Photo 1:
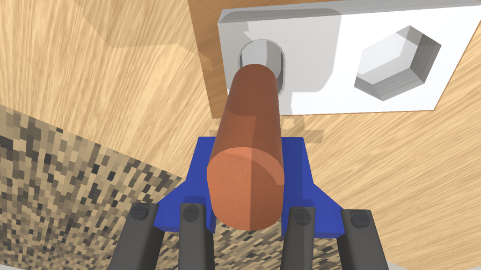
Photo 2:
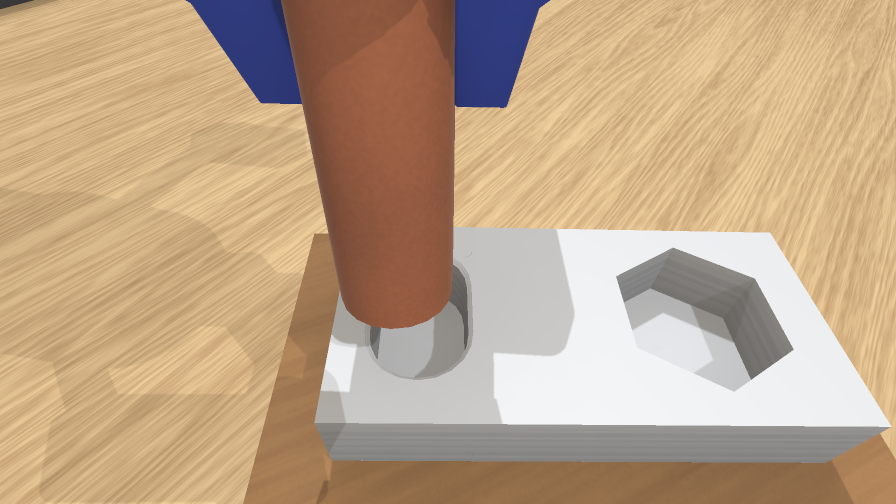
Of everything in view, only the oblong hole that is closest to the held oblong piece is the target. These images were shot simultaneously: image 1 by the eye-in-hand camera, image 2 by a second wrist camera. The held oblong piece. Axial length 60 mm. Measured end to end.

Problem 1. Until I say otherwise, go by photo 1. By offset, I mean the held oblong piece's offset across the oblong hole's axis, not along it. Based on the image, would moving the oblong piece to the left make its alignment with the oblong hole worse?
Yes
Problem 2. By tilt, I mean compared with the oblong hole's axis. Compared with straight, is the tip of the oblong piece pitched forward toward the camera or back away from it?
The tip is pitched back away from the camera.
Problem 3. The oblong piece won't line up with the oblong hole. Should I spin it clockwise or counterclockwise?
Spin it 2° counterclockwise.
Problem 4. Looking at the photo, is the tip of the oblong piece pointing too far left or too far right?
It's pointing too far right.
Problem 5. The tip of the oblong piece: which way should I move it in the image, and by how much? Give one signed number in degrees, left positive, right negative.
2°
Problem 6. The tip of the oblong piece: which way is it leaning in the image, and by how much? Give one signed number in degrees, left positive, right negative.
-2°
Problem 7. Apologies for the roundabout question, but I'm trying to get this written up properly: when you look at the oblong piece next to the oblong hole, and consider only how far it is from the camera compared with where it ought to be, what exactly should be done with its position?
Move it closer to the camera
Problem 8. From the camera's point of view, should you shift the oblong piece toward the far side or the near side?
The near side
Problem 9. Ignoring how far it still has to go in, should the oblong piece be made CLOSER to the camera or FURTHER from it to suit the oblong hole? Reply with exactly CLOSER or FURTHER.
CLOSER
